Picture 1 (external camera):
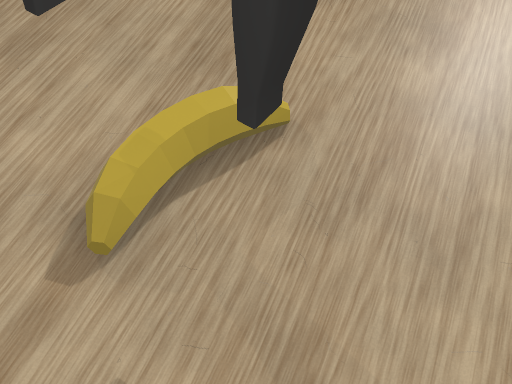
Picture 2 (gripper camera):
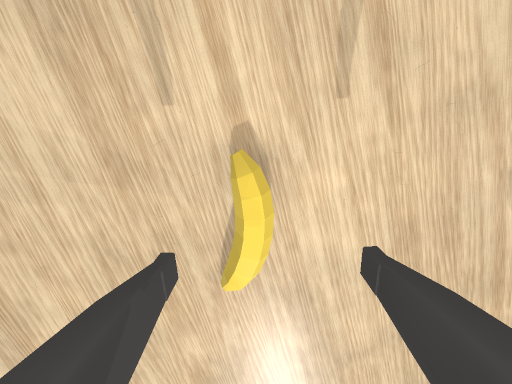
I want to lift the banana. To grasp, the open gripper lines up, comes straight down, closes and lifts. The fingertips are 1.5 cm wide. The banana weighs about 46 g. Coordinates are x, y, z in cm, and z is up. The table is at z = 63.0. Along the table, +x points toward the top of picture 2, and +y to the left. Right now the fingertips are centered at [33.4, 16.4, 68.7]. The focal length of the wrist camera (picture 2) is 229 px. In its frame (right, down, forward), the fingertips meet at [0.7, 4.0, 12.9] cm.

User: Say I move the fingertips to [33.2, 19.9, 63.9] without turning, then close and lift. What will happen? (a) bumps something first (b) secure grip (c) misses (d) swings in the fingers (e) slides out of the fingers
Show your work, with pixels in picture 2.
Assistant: Open fingertips: [154, 231] and [288, 226]
Their height above the table: 0.9 cm
Way in: clear.
The fingers overlap it by 1.6 cm from their tips.
Width at the pads: 2.9 cm
Once gripped, the pads press on it head-on.
Weight: about 46 g
Center of mass: [248, 231], 0.4 cm horizontally from the middle of where it's gripped
The pads can hold that.
Answer: b

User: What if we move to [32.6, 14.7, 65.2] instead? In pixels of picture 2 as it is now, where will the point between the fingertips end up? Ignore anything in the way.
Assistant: [290, 245]

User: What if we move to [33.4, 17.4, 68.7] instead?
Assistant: [251, 263]

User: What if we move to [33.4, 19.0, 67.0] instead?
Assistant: [227, 247]

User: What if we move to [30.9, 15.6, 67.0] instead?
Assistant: [279, 281]

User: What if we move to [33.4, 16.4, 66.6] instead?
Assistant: [266, 244]

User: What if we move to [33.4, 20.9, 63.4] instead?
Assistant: [209, 224]

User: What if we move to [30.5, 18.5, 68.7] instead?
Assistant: [233, 305]
